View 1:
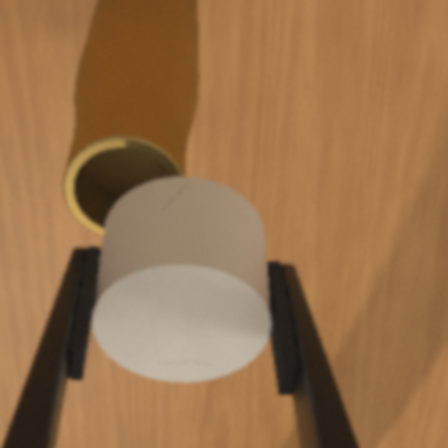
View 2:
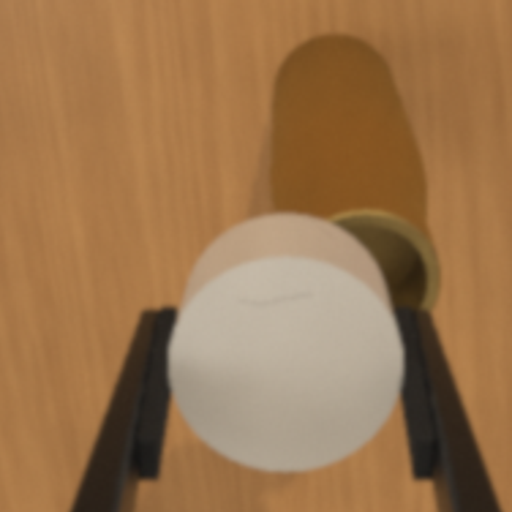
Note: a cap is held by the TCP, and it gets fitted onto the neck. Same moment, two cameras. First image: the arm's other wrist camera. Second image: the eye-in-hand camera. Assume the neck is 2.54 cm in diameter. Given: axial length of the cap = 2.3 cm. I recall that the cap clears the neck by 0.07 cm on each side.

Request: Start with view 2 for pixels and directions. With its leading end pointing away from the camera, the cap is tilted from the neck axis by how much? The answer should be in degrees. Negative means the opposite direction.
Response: +7
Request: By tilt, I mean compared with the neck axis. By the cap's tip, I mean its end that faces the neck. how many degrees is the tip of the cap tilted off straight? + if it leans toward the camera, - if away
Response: -7°
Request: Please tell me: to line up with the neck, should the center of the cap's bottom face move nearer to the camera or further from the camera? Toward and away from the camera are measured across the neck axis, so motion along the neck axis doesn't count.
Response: further
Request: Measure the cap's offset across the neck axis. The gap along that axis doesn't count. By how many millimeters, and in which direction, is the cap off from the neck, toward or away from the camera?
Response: 2.3 mm toward the camera
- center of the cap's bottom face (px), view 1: (184, 237)
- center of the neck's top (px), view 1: (123, 191)
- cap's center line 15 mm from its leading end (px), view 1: (182, 293)
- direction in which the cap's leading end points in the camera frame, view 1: [0.02, -0.45, 0.89]
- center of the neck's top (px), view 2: (363, 284)
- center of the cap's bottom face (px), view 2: (286, 311)
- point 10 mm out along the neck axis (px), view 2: (368, 310)
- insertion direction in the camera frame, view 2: [0.00, -0.16, 0.99]
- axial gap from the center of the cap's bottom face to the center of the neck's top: 12.8 mm
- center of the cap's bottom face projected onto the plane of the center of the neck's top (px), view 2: (286, 277)
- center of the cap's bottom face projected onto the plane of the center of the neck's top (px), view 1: (184, 202)
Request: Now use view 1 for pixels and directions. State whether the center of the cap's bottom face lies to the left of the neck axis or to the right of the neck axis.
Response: right
